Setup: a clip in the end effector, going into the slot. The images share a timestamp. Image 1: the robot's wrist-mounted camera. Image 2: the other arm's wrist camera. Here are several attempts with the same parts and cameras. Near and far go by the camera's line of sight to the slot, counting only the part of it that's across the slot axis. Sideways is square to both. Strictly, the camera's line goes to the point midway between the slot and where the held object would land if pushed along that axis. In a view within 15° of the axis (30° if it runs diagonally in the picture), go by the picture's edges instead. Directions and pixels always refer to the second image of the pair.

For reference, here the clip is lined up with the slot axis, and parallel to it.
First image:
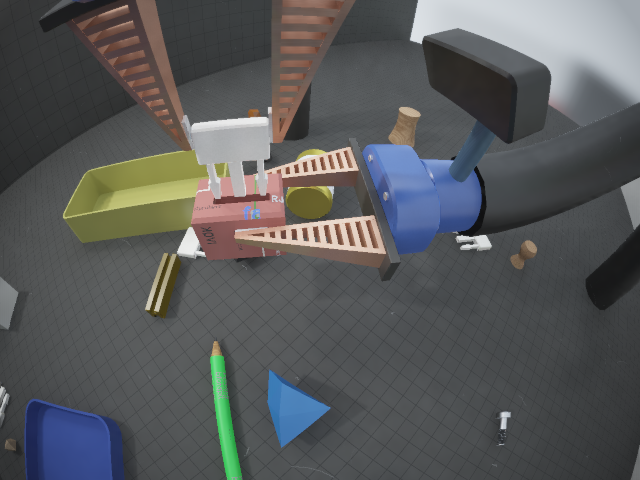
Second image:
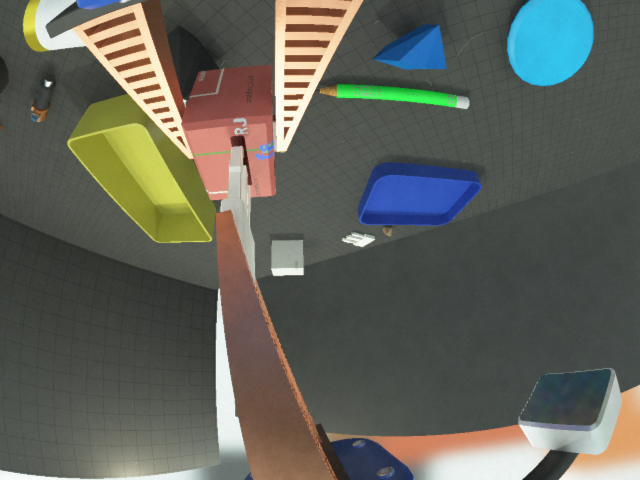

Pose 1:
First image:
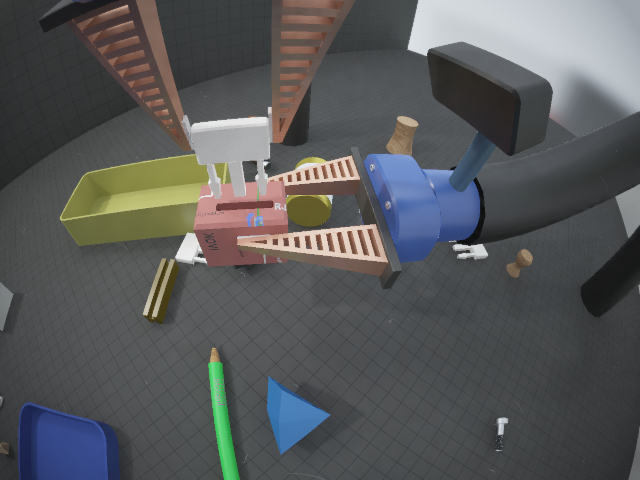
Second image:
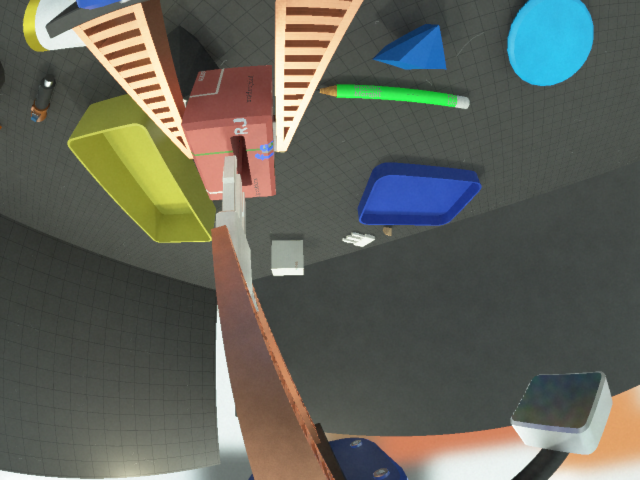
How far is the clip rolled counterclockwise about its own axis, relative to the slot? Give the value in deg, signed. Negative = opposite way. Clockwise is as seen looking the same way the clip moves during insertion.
0
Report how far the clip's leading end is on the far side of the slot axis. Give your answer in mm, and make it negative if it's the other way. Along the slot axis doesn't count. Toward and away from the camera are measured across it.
+2.2
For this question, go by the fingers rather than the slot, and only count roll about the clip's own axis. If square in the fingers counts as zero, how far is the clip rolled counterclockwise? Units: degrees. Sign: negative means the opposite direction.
0
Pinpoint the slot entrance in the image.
(242, 163)
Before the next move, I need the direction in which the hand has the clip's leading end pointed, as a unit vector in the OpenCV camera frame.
[-0.14, -0.91, 0.38]

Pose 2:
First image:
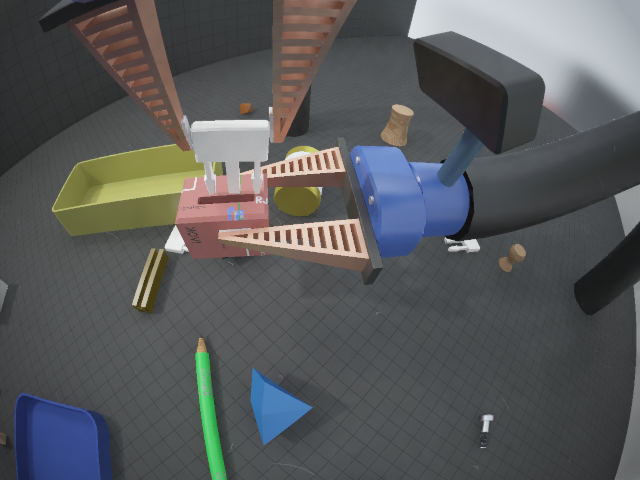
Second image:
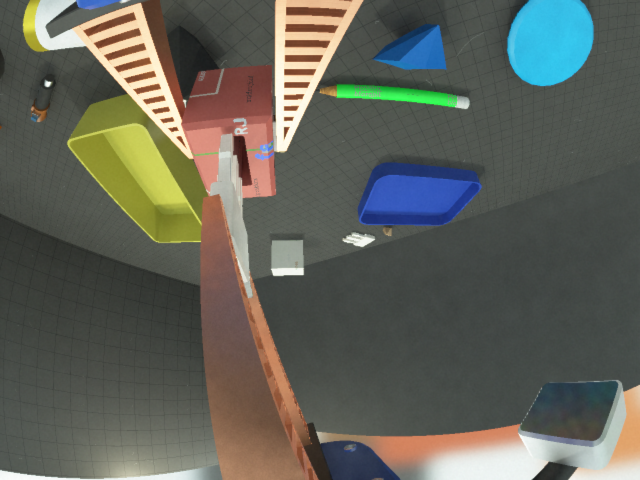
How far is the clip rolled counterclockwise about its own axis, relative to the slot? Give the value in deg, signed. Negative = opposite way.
0
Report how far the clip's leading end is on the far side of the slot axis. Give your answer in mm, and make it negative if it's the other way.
-4.8
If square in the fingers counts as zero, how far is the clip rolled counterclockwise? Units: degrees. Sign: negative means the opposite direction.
0
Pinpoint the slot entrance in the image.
(242, 163)
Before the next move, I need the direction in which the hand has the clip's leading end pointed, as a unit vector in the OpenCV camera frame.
[-0.17, -0.88, 0.45]

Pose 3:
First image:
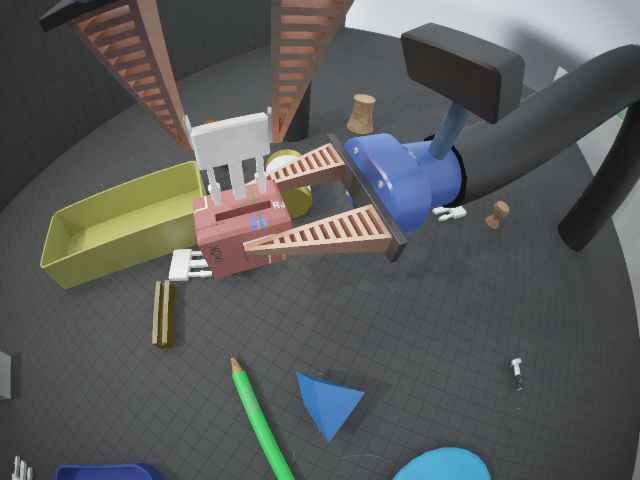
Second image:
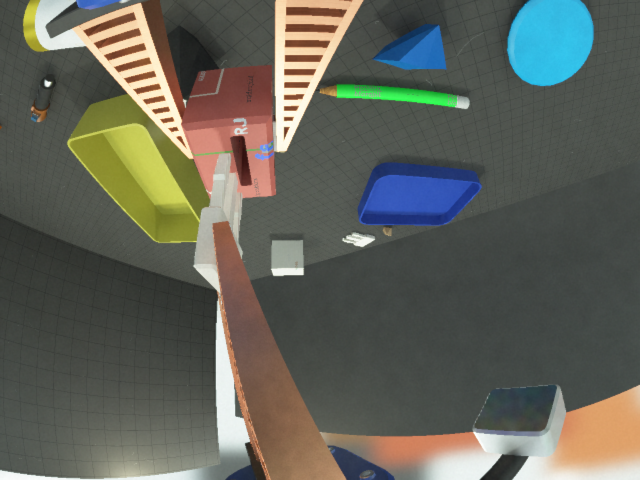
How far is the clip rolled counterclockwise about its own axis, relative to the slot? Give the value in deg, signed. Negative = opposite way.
+2
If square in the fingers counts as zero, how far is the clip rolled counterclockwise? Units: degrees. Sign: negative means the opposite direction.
+16
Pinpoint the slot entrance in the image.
(242, 163)
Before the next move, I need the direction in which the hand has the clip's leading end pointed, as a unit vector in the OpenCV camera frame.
[-0.06, -0.90, 0.44]

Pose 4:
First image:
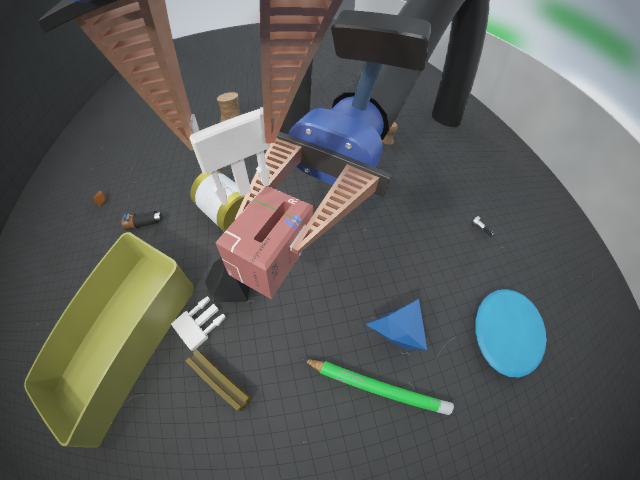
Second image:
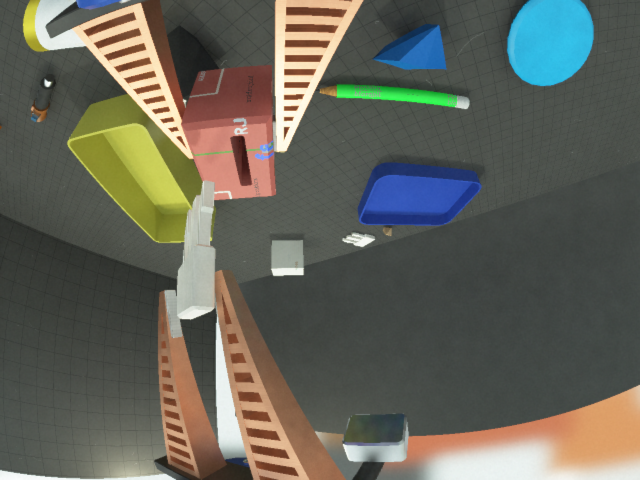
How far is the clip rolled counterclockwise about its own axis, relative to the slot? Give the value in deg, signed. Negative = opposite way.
-31
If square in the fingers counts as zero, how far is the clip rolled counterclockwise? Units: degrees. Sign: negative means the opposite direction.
+23
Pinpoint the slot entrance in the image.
(242, 163)
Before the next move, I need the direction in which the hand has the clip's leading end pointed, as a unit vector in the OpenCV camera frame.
[-0.08, -0.93, 0.36]

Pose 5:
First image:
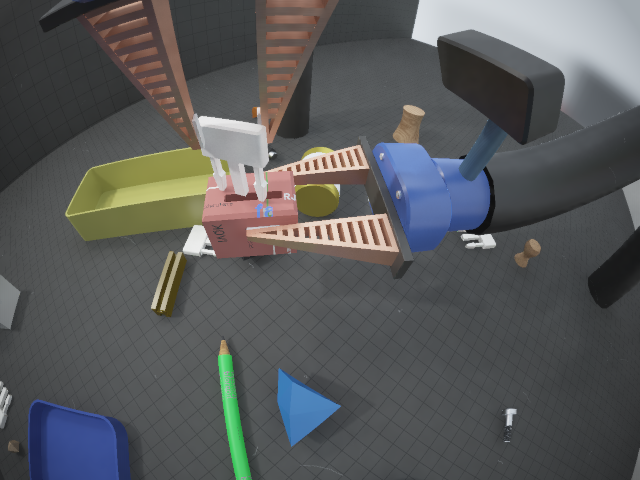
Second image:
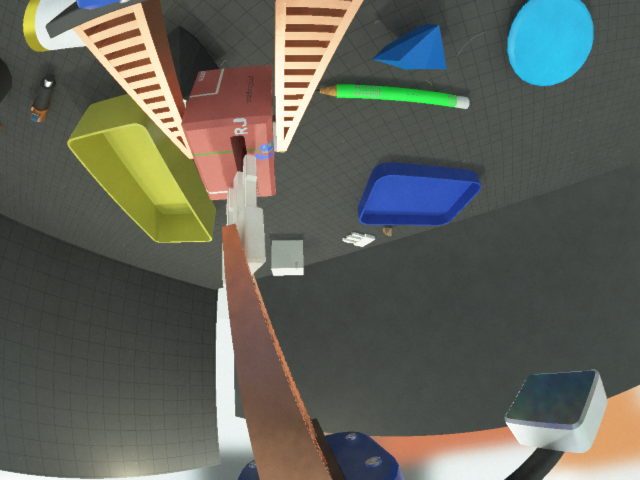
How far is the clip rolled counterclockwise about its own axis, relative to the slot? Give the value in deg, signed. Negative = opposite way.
-26
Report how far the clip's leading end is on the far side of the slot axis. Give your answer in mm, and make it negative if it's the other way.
+6.4
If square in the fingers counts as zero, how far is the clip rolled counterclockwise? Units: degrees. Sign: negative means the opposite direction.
-26
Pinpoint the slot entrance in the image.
(242, 163)
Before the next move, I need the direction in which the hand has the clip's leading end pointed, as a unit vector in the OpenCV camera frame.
[-0.13, -0.91, 0.38]
